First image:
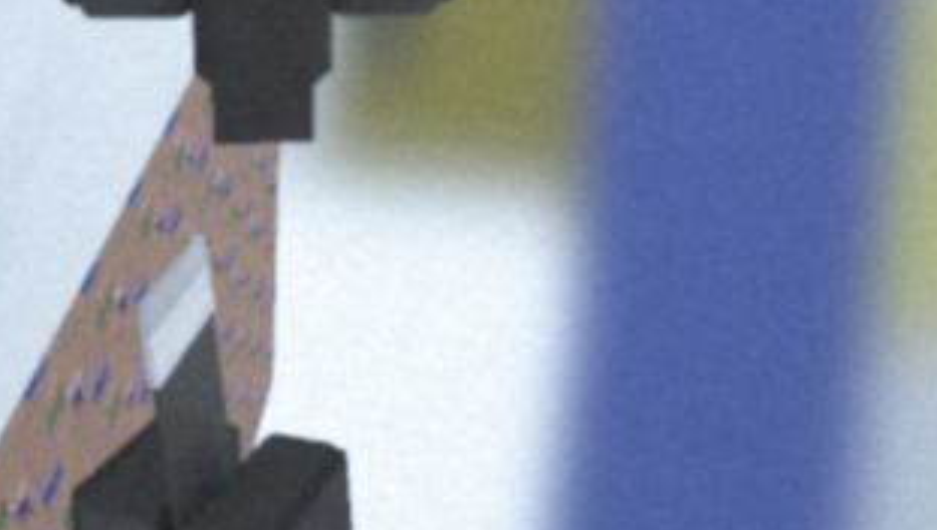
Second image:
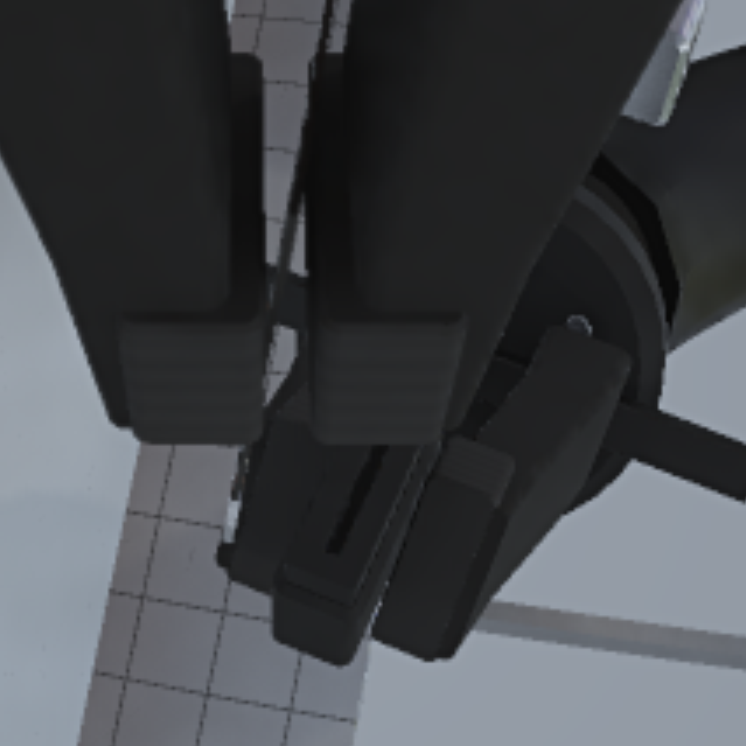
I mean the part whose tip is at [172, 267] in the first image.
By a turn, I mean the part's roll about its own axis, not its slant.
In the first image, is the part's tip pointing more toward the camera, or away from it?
Toward
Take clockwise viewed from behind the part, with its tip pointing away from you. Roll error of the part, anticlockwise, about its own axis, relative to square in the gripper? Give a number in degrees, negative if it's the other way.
-9
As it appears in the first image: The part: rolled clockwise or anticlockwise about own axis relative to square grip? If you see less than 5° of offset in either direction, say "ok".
Anticlockwise
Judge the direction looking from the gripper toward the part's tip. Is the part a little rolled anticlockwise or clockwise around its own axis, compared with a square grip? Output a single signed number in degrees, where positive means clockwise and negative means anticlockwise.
9
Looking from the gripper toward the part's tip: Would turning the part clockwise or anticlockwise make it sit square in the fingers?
Anticlockwise
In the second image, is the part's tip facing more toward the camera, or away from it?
Away
